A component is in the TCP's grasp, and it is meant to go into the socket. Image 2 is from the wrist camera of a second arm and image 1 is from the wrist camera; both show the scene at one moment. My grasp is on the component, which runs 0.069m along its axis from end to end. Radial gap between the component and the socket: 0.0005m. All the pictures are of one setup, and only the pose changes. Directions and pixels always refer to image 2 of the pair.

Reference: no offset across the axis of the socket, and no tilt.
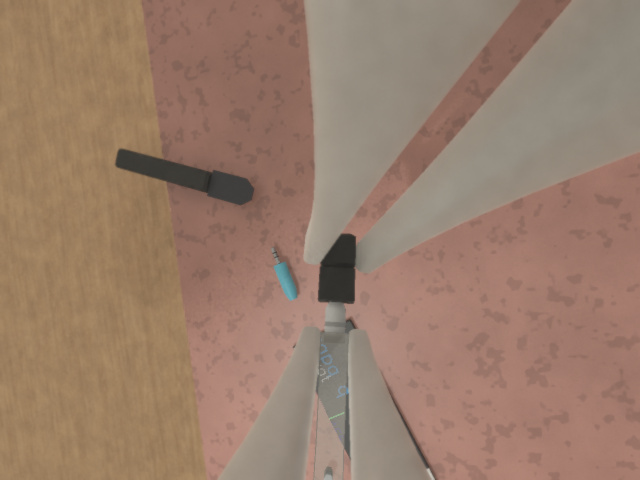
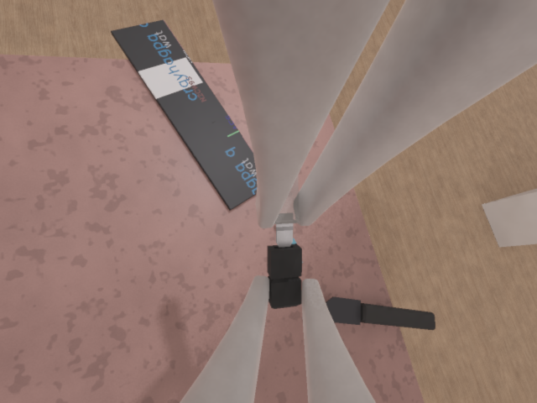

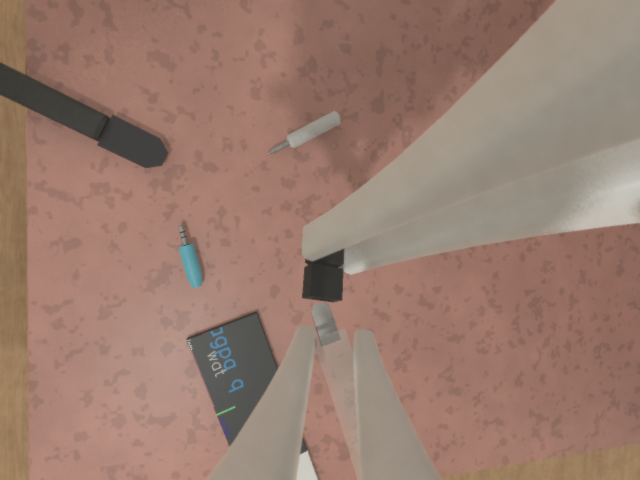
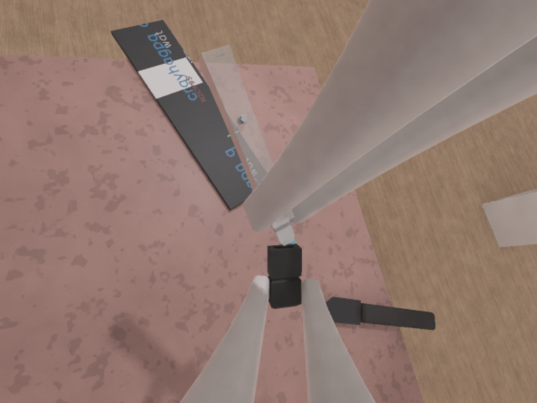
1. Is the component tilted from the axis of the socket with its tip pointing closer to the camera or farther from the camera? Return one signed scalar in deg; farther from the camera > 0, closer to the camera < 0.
11
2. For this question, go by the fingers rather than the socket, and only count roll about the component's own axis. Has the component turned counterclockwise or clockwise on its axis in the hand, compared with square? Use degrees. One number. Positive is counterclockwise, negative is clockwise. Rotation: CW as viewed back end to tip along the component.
-22
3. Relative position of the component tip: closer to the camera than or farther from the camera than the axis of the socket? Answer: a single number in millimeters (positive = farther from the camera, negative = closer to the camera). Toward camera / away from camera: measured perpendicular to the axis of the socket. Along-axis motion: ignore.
-0.3

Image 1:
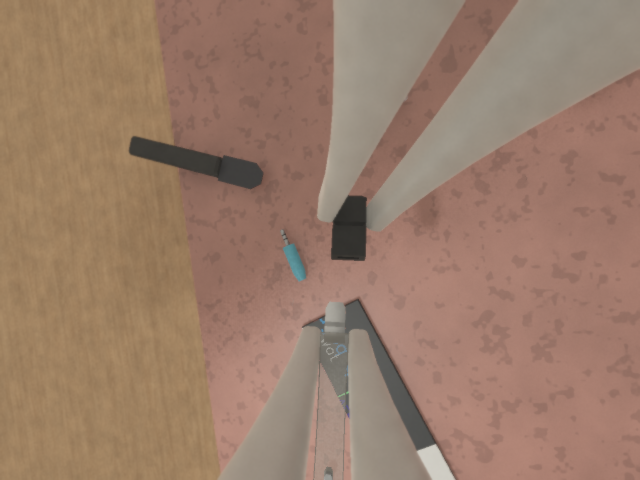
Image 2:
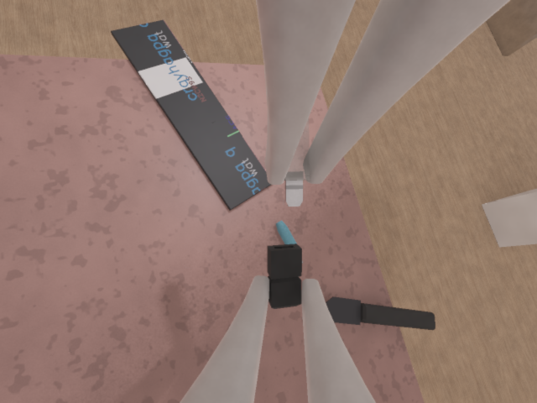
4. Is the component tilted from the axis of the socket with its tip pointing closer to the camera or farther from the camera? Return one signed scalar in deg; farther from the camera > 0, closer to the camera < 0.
0
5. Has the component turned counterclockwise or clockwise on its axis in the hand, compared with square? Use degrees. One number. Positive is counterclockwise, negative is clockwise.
0
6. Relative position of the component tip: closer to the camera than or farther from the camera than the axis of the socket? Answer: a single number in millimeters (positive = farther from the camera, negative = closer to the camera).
0.3

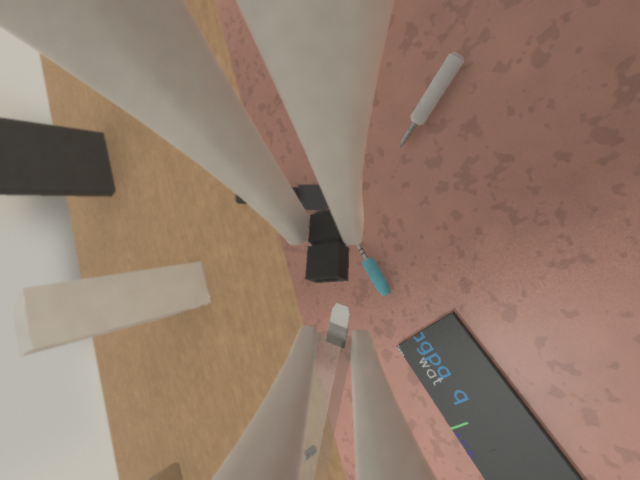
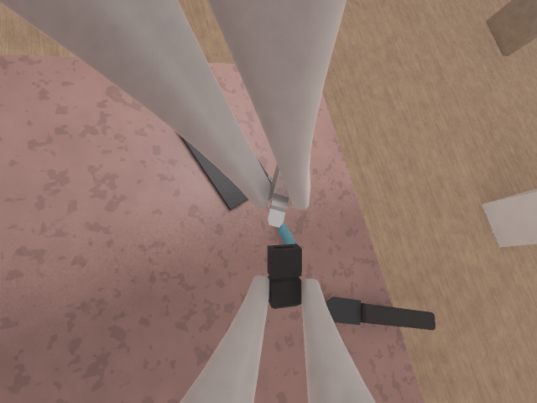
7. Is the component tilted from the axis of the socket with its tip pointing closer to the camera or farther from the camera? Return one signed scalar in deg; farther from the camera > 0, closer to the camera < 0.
-17
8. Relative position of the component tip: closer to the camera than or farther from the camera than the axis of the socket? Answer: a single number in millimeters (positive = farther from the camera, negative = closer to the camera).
5.7

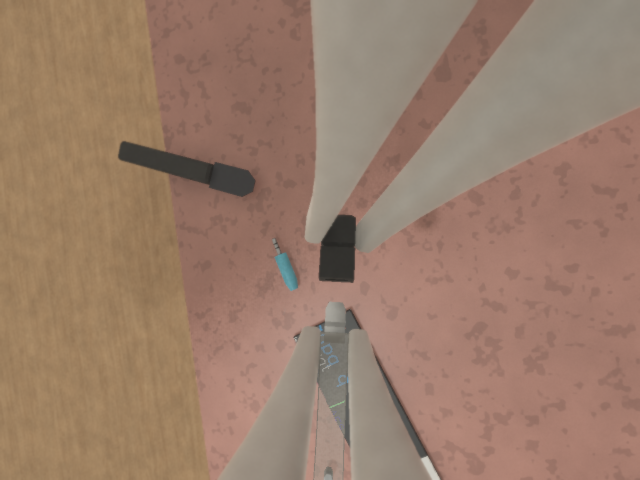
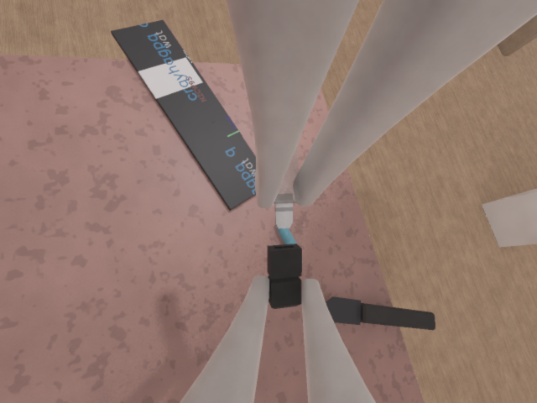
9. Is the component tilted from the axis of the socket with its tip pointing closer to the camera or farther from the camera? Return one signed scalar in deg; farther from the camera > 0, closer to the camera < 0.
0
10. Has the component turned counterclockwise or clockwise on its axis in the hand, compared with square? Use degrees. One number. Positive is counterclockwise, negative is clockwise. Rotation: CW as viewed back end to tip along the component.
0
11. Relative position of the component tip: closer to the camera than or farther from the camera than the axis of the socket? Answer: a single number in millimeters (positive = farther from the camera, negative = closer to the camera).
-0.4

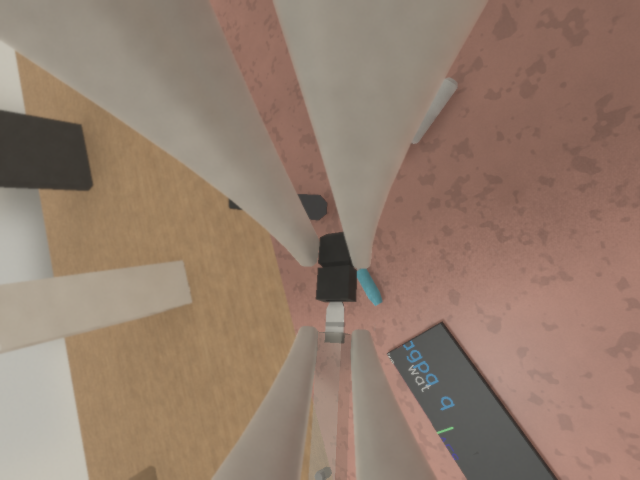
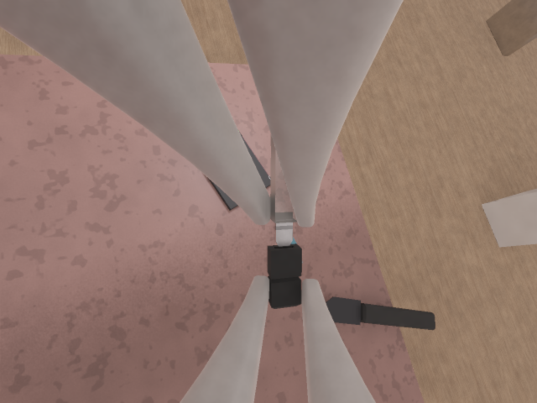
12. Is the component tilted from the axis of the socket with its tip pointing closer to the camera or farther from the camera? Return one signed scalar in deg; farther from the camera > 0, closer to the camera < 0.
0
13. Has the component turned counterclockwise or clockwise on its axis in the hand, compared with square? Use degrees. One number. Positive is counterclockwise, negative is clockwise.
27
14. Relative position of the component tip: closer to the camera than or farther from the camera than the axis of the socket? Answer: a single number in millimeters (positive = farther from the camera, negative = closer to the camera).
0.1
